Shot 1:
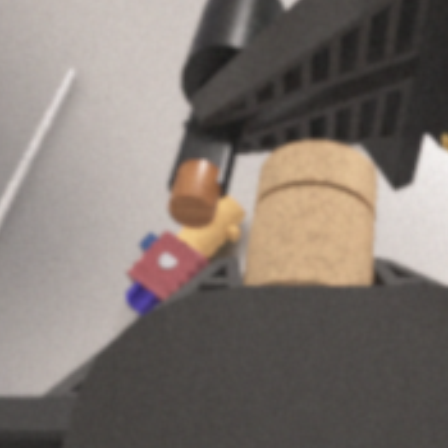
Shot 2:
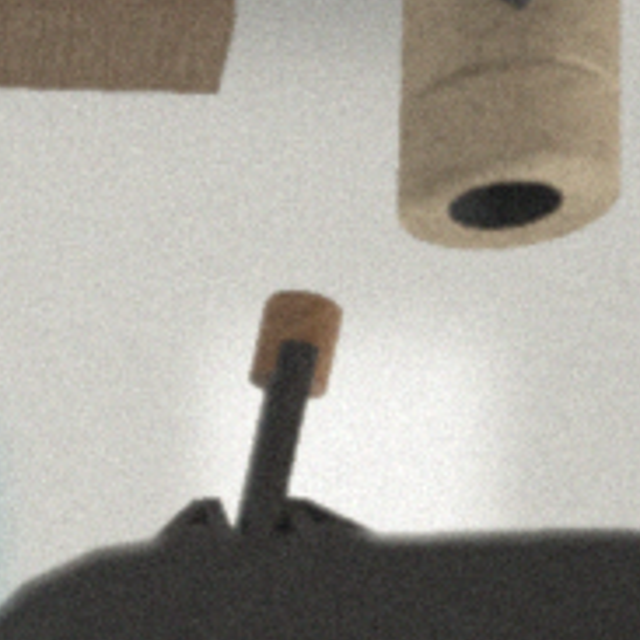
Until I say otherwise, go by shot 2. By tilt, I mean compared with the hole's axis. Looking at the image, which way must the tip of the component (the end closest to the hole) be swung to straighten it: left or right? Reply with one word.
left
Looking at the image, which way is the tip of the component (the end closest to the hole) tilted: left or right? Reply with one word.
right
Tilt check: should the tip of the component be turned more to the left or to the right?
left
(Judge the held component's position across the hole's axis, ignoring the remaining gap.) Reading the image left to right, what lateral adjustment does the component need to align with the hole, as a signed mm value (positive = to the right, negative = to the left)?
+18 mm
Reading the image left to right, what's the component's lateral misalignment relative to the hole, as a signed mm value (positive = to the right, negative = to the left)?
-18 mm
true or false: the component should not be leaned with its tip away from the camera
true
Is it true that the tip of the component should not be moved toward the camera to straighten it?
No
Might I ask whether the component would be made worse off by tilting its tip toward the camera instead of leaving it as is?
No
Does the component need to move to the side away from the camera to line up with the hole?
No
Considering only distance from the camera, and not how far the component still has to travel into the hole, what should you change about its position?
Move it closer to the camera
